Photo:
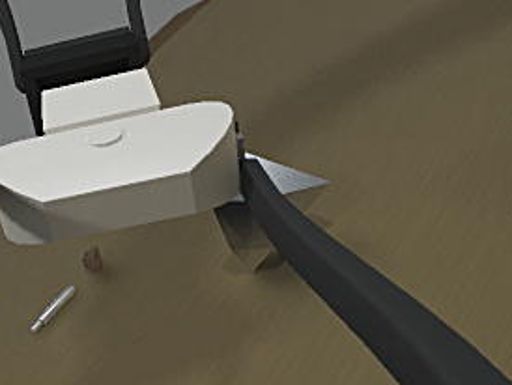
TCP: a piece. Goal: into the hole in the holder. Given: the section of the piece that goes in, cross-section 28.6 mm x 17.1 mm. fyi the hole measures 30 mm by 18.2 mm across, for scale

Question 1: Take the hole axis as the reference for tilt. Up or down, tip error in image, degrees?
Up 9°

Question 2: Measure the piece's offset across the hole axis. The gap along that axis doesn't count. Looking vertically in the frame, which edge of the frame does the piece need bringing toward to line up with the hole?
The bottom edge

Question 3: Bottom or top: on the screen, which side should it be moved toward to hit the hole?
bottom

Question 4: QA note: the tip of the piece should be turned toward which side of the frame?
Right

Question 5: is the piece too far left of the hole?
no

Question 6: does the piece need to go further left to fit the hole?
yes
